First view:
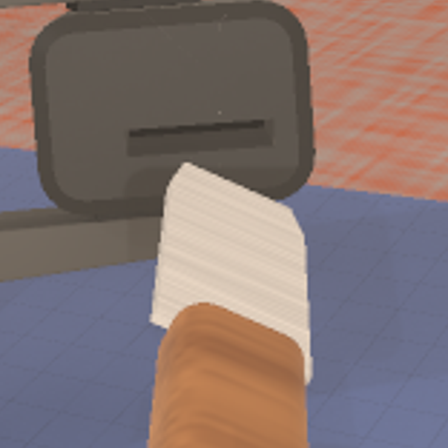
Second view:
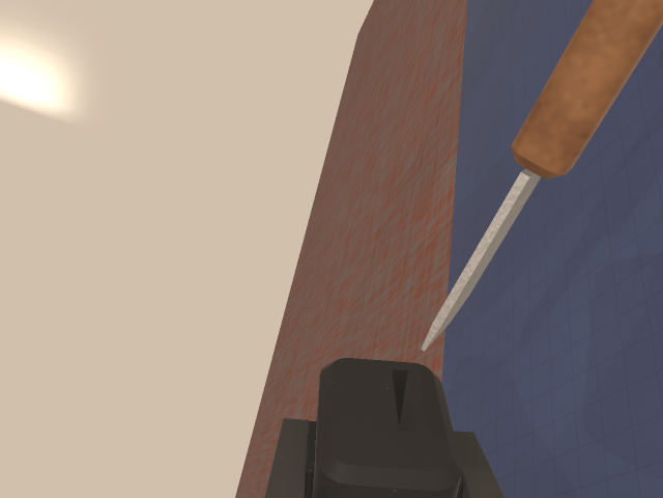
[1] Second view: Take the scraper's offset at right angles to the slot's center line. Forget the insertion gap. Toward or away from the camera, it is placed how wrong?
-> Too far away from the camera

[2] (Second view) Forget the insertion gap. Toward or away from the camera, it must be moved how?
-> Toward the camera

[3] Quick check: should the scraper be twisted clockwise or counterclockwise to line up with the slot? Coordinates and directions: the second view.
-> counterclockwise

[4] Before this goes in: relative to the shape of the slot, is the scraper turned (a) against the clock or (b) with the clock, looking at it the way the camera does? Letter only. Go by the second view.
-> b

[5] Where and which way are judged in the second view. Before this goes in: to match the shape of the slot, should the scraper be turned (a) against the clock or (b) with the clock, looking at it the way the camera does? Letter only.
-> a

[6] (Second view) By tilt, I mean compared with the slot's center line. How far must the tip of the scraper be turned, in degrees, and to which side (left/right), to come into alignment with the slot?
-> 17.2 degrees, right

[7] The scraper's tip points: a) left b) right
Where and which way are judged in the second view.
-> a

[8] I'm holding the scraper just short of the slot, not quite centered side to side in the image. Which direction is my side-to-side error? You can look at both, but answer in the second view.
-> Rightward.
